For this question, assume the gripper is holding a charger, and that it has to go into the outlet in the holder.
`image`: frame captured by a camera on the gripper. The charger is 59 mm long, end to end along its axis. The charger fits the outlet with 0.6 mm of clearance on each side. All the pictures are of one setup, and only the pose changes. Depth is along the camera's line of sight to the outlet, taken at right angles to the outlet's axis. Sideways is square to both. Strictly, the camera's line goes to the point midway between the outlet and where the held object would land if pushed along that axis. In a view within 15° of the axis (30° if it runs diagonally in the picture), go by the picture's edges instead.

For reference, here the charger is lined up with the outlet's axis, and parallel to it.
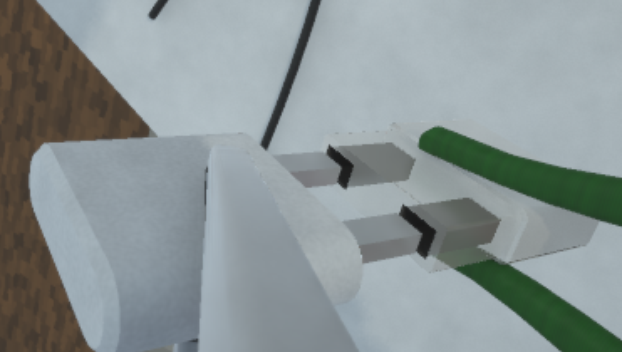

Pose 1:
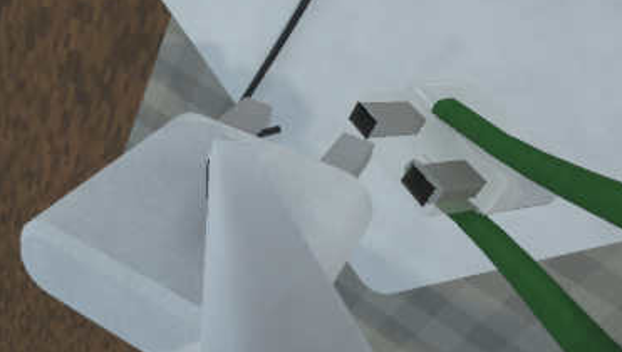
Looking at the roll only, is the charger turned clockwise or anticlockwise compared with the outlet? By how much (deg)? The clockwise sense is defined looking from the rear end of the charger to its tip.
14° anticlockwise
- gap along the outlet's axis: 30 mm

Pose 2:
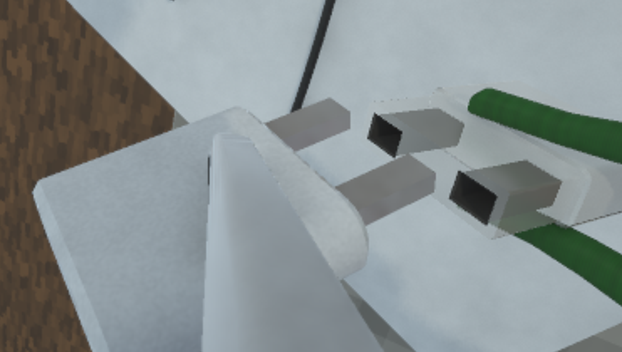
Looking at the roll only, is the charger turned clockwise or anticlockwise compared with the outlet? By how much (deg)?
0°
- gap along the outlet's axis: 8 mm

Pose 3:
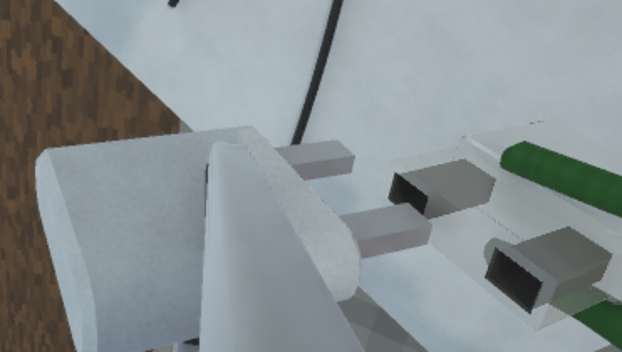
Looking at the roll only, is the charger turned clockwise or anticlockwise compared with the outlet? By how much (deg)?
0°
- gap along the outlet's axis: 1 mm

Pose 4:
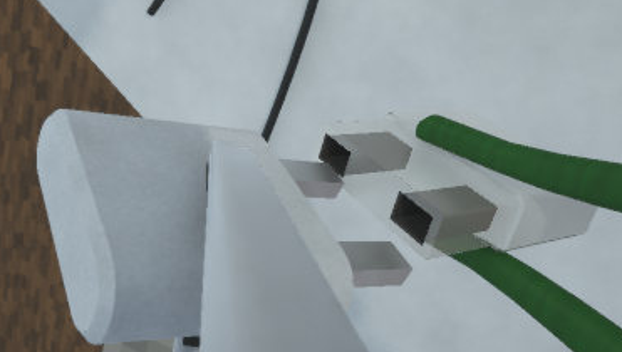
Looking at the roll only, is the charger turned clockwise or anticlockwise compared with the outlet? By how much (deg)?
9° clockwise
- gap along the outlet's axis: 1 mm

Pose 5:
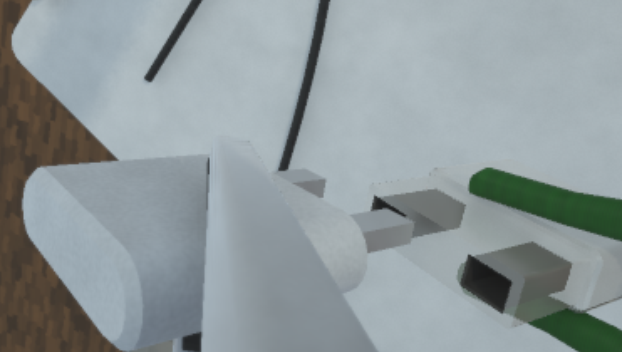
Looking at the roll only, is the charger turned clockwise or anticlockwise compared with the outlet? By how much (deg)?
5° anticlockwise
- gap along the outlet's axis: 4 mm

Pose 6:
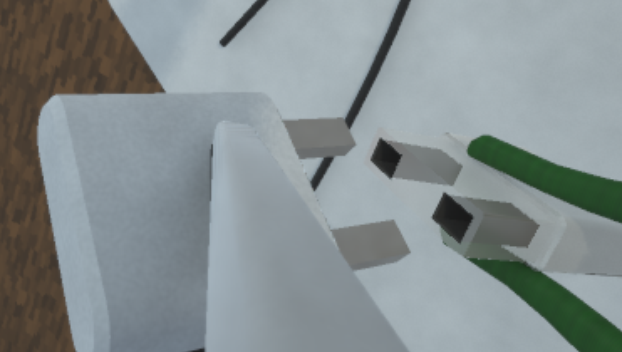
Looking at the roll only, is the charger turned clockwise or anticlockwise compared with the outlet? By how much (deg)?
29° clockwise
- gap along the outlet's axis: 13 mm

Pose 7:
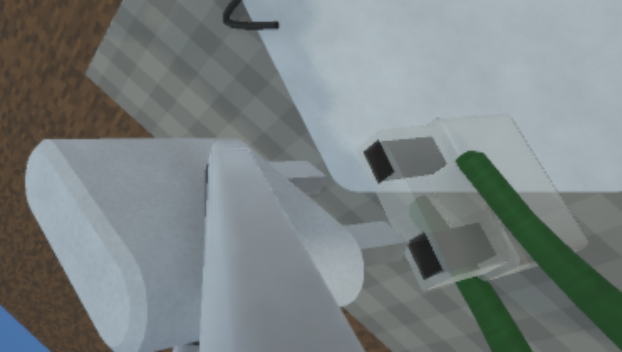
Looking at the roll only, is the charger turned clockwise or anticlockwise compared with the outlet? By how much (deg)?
32° anticlockwise
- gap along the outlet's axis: 18 mm
